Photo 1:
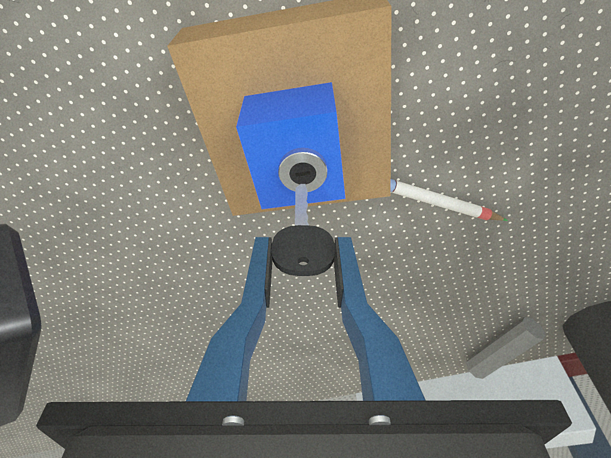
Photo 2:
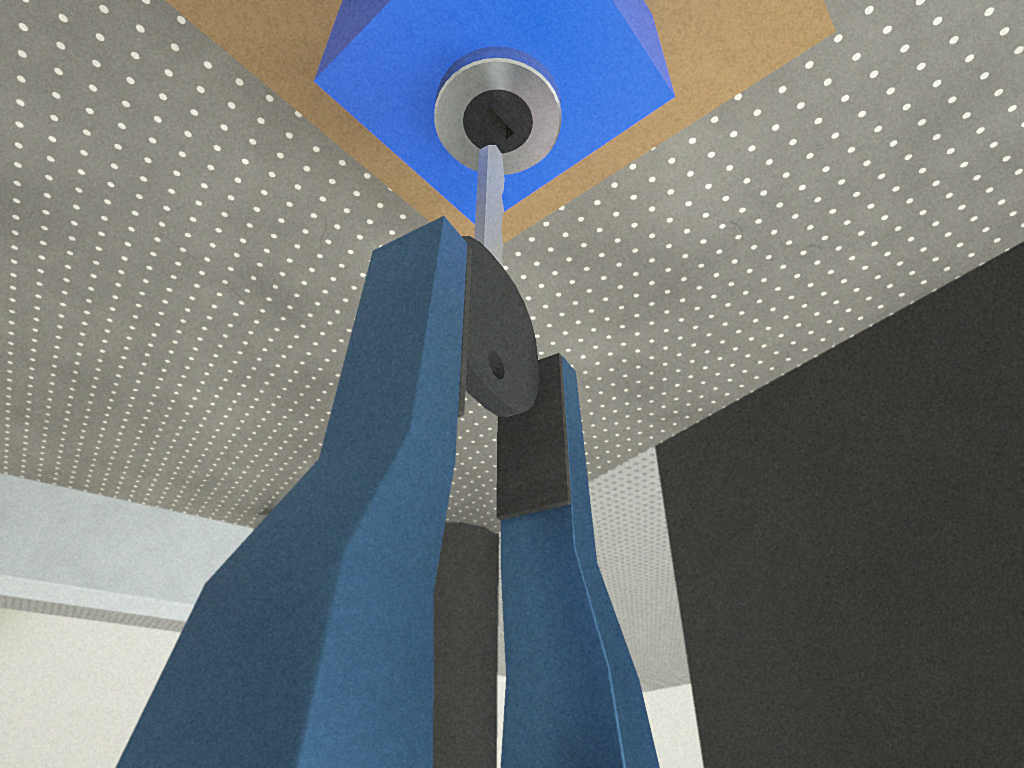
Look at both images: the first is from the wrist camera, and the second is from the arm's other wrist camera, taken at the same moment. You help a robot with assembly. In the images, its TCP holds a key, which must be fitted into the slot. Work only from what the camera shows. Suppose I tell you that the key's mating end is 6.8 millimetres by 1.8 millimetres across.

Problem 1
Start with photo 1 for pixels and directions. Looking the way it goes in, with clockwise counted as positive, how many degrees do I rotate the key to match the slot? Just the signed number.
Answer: -10
